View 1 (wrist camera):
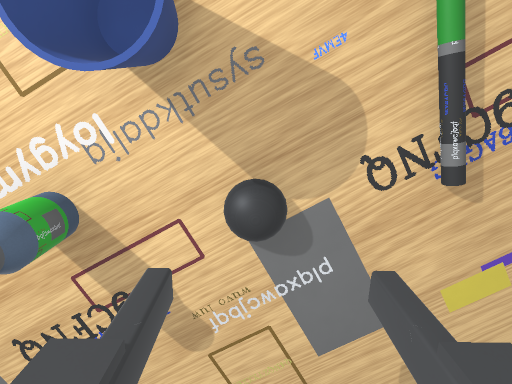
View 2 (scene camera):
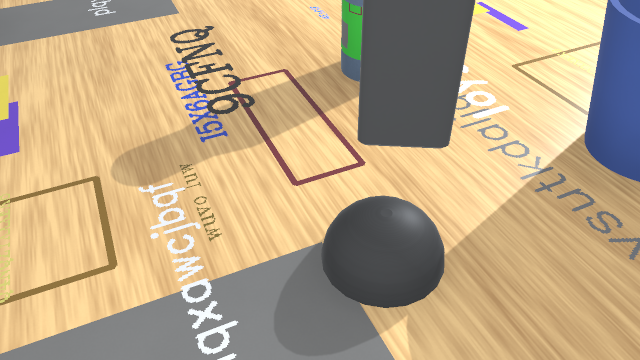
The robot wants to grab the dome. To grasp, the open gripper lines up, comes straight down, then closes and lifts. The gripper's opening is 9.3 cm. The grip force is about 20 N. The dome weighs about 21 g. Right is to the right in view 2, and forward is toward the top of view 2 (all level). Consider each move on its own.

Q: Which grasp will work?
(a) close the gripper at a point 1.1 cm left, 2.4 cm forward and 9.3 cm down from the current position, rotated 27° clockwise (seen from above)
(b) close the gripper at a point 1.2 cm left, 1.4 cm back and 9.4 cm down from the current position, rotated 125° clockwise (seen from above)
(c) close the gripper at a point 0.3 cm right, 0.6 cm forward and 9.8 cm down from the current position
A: (c)

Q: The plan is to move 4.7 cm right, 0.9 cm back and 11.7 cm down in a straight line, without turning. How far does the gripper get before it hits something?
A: About 11.5 cm

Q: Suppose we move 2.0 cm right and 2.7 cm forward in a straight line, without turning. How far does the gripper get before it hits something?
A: All the way
